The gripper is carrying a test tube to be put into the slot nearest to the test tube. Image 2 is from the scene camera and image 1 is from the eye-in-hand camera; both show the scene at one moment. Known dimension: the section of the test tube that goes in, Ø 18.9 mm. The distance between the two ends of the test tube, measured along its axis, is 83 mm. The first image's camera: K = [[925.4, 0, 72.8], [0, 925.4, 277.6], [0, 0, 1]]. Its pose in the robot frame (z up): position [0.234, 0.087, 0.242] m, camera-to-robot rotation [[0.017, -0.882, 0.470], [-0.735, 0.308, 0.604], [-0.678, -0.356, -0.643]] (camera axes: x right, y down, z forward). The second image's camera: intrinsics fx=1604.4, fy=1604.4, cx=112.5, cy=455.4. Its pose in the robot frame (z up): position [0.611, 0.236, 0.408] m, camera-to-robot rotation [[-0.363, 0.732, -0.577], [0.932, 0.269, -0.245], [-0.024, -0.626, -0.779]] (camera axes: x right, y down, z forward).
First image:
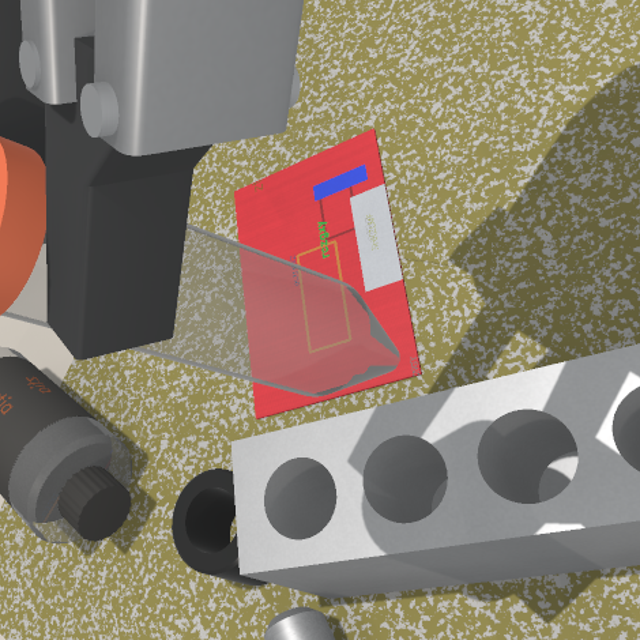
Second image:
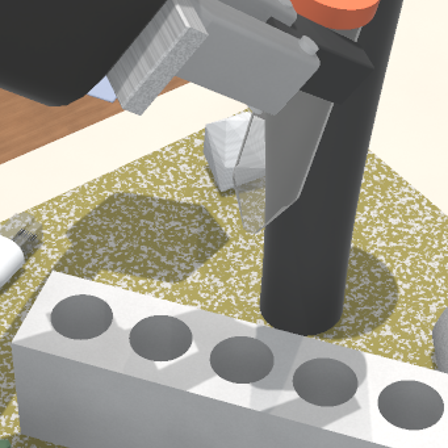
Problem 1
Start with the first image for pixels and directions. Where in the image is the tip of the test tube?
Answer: (387, 358)
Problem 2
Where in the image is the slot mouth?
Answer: (525, 455)
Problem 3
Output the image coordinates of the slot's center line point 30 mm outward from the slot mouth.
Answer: (466, 417)
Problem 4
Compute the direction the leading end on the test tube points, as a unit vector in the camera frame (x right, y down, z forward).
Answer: [0.81, 0.25, 0.54]
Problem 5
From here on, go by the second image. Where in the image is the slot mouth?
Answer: (241, 359)
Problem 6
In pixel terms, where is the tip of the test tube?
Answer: (251, 227)
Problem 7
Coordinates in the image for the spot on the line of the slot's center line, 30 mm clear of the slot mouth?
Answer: (245, 290)
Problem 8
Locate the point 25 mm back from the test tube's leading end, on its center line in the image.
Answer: (274, 160)
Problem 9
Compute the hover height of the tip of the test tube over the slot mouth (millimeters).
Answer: 57.8
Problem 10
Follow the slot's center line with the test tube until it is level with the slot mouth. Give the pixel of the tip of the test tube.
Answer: (243, 368)
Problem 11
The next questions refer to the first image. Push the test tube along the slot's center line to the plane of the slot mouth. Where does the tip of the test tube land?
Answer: (515, 442)
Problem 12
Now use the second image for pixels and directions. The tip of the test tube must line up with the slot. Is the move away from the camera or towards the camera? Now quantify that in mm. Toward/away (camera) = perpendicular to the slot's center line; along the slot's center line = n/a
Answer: 3.4 mm away
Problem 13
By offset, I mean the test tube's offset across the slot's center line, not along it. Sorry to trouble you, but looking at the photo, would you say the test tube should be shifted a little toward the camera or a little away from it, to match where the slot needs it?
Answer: away
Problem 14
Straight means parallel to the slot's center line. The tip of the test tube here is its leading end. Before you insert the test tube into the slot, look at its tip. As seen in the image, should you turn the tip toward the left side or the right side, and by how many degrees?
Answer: The right side, 12 degrees
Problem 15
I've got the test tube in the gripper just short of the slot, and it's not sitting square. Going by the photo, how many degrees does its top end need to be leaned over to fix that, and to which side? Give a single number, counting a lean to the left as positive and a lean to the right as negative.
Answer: 12°
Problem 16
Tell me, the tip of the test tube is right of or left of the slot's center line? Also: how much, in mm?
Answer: 0.5 mm right
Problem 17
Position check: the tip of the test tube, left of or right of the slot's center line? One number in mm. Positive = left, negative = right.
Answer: -0.5
